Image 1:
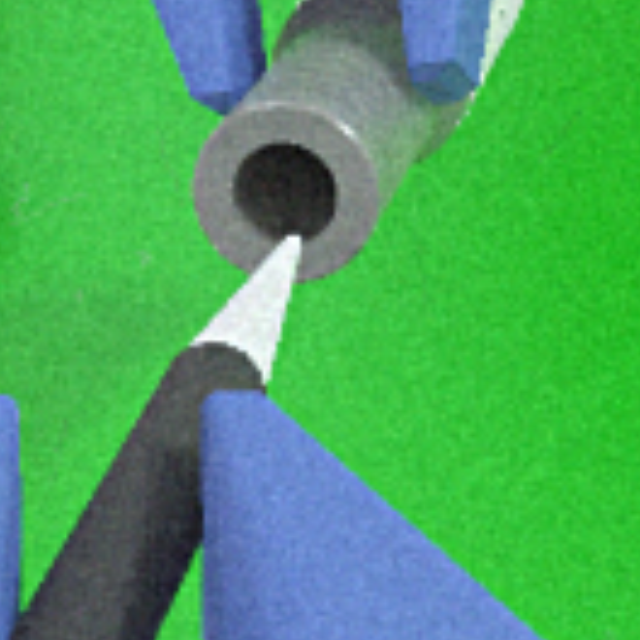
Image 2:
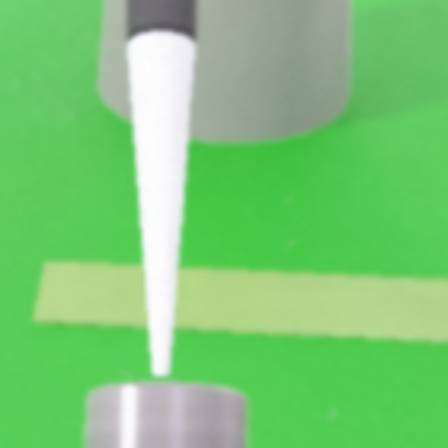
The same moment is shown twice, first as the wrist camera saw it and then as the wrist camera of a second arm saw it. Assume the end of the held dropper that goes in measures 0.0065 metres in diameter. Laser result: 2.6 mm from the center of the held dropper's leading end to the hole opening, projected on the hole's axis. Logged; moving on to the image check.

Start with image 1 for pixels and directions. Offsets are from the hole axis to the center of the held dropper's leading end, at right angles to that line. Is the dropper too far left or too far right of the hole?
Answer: right
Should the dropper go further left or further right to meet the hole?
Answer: left
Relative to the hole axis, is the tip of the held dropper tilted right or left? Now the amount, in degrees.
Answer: Left, 1 degree
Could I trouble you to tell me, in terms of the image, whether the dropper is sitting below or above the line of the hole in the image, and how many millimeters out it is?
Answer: Below, 3 mm
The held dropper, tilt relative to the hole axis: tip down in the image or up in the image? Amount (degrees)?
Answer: Up, 1 degree
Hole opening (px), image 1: [284, 194]
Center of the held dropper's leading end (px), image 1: [293, 242]
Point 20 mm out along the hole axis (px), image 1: [234, 262]
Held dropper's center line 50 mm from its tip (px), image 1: [169, 475]
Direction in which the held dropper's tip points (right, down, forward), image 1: [0.20, -0.24, 0.95]
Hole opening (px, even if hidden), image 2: [167, 395]
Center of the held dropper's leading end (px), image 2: [161, 375]
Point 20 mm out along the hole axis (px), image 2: [171, 190]
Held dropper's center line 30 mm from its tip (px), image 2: [161, 80]
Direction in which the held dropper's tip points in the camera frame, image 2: [0.00, 0.98, -0.20]
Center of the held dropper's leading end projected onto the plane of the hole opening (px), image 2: [160, 401]
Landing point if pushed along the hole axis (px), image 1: [298, 234]
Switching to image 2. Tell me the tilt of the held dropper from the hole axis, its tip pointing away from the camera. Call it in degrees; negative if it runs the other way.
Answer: -2
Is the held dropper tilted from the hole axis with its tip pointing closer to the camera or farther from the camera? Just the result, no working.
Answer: Closer
